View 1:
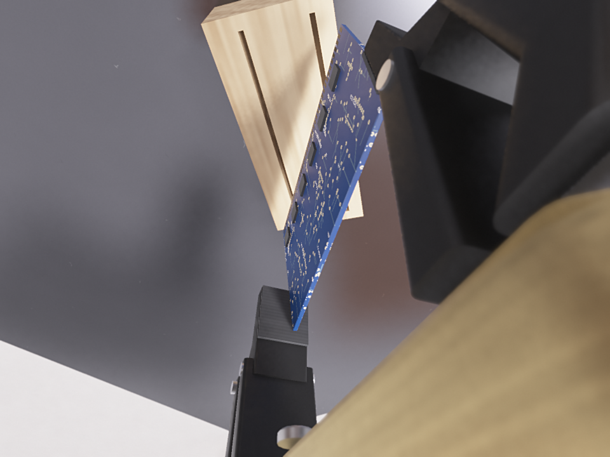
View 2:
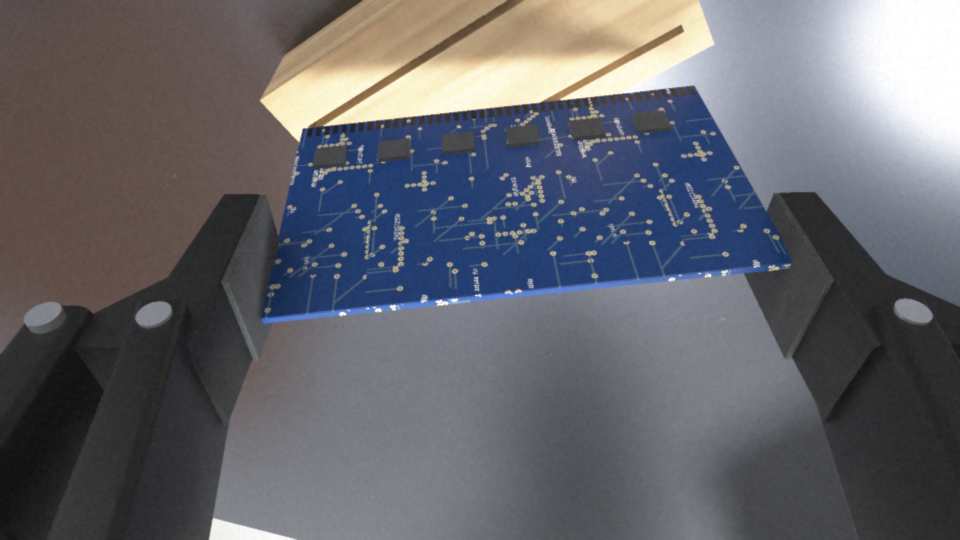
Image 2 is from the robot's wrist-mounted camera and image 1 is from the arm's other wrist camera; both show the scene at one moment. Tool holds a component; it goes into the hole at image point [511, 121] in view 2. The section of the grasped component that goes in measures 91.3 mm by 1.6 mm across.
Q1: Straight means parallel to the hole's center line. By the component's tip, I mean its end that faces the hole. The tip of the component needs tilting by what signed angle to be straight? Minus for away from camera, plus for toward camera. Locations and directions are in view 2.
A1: -5°
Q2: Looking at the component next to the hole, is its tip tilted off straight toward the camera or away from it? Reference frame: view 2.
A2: Its tip is tilted off toward the camera.
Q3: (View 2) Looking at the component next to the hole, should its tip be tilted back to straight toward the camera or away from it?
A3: Its tip should be tilted back away from the camera.
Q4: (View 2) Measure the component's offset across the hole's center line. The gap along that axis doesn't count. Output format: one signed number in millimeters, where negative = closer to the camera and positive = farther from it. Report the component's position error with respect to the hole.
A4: -10.6
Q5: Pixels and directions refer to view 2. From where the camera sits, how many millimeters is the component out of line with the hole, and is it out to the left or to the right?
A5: 3.2 mm, to the left
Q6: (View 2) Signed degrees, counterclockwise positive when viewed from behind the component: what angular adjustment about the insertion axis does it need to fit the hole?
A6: +27
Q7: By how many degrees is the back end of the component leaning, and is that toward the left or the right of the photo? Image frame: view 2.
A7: 3°, toward the right.
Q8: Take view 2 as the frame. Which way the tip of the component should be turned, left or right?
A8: It should be turned to the right.
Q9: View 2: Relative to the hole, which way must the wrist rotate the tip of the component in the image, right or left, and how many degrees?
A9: Right, 3 degrees
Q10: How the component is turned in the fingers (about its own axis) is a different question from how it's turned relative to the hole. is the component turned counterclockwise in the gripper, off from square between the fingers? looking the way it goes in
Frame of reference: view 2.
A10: yes
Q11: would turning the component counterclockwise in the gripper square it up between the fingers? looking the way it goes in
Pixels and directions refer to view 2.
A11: no
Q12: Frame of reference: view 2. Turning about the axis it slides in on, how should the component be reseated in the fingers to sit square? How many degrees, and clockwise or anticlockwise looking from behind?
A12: 5 degrees clockwise
